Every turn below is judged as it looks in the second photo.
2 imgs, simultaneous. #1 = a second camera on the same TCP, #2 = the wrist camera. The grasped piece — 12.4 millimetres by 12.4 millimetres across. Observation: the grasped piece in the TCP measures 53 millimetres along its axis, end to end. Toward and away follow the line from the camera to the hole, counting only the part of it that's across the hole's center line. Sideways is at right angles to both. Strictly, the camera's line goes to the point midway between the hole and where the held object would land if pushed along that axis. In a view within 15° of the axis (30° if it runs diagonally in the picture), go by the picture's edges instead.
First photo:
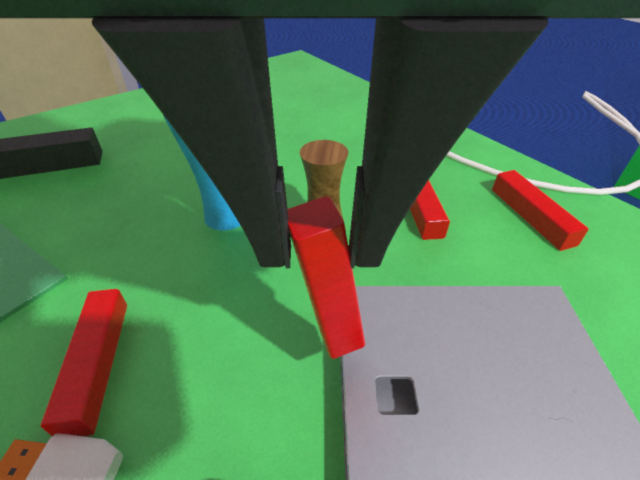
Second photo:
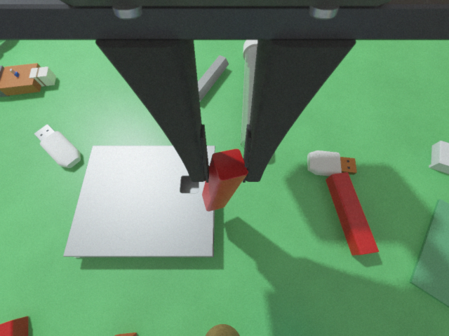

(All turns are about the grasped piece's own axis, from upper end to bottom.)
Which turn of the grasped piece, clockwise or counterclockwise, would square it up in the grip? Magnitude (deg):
17.5° clockwise

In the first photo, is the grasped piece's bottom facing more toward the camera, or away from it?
away
